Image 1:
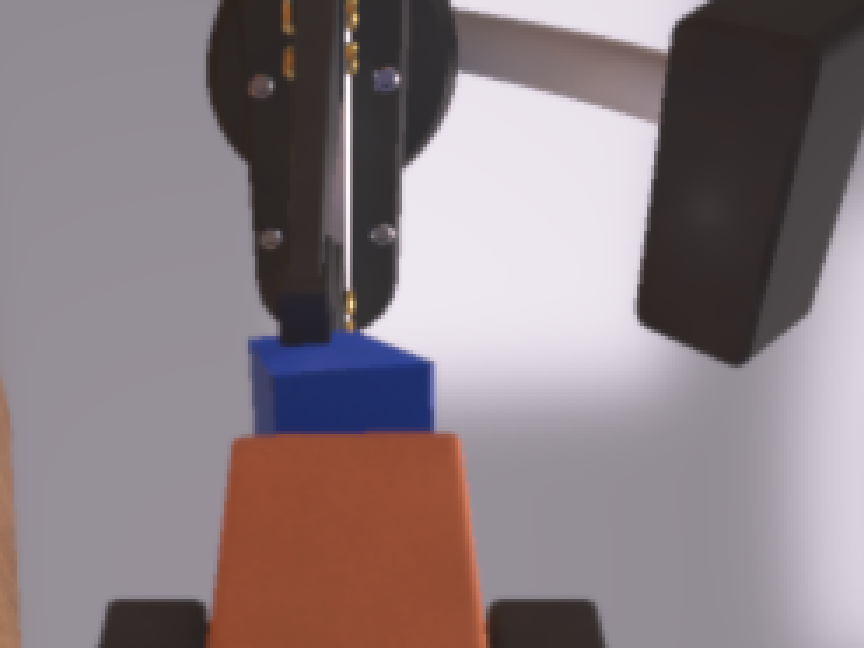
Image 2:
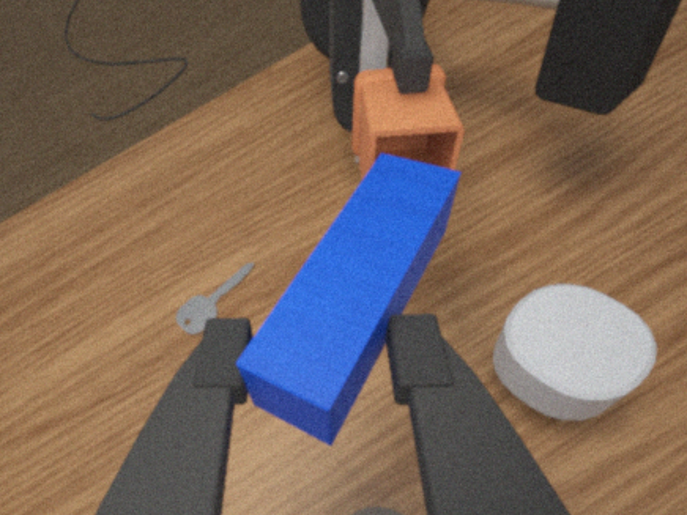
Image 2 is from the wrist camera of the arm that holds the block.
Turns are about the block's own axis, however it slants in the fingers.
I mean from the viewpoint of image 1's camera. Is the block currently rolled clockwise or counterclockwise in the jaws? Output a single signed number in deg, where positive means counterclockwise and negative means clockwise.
-2
